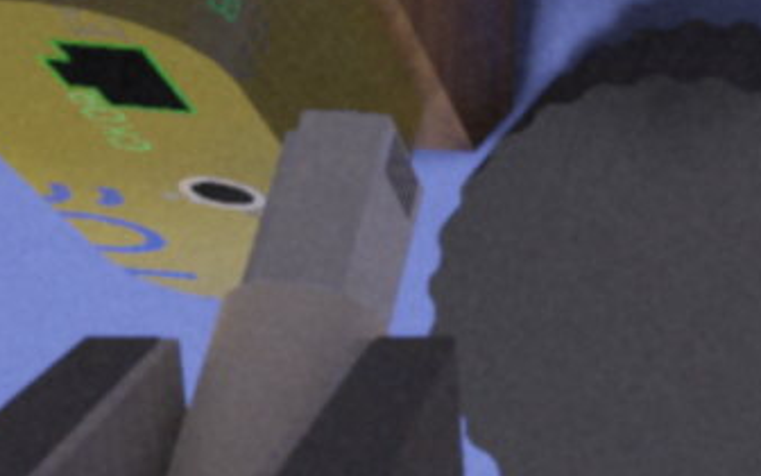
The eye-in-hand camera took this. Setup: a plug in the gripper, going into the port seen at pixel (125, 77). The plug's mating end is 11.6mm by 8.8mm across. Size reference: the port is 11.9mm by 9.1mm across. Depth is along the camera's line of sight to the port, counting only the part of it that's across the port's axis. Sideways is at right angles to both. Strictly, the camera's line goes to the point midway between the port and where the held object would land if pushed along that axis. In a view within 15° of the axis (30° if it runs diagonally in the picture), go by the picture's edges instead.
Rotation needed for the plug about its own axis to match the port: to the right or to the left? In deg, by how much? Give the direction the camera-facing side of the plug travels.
2° right
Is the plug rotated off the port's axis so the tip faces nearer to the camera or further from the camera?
Further
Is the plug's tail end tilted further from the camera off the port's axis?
No
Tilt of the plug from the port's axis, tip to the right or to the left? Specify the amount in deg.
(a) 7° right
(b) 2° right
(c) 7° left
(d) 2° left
b
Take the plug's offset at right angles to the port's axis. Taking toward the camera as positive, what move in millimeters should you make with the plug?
-10.3 mm
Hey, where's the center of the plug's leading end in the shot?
(366, 149)
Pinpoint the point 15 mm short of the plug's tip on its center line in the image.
(317, 326)
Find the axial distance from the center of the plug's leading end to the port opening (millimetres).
5.4
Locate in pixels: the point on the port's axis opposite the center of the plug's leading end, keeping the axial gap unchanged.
(106, 139)
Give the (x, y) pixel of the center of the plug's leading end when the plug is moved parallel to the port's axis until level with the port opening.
(381, 86)
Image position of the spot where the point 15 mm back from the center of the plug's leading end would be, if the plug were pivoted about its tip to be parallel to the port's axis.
(321, 334)
